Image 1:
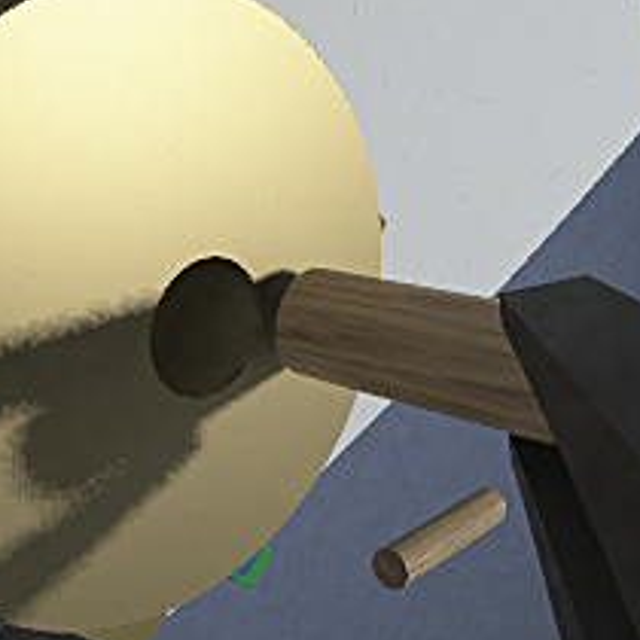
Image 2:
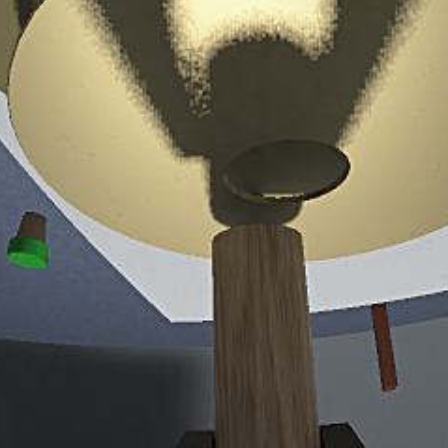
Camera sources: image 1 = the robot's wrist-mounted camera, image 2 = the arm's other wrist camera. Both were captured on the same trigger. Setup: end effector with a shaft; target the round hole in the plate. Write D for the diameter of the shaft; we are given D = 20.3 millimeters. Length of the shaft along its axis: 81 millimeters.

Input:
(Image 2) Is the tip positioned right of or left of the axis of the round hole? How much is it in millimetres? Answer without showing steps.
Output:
7 mm left
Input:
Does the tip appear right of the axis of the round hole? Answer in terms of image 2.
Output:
No
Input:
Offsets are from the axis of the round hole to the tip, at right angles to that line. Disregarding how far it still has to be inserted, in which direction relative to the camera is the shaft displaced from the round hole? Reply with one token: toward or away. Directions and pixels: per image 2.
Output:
away
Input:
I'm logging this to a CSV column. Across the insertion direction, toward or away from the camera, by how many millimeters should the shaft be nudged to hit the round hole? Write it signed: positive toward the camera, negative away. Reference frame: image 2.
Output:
19
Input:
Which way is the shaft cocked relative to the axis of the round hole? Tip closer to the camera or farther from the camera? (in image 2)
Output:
Closer
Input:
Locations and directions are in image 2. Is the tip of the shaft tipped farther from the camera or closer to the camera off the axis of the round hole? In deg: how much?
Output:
2.5 deg closer
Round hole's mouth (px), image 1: [208, 328]
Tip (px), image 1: [312, 321]
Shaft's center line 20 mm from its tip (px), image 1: [400, 341]
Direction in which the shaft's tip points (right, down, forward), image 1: [-0.70, -0.12, 0.70]
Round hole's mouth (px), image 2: [287, 174]
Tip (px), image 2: [257, 241]
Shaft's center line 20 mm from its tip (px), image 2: [261, 325]
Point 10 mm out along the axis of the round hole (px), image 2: [291, 218]
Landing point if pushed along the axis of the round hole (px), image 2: [256, 218]
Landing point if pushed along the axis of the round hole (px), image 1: [289, 315]
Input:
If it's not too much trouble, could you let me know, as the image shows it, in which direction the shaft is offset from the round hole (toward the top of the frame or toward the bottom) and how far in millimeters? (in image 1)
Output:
Toward the top of the frame, 7 mm
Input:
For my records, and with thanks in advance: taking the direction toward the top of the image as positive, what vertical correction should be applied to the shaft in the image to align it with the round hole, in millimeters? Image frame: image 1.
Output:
-7 mm
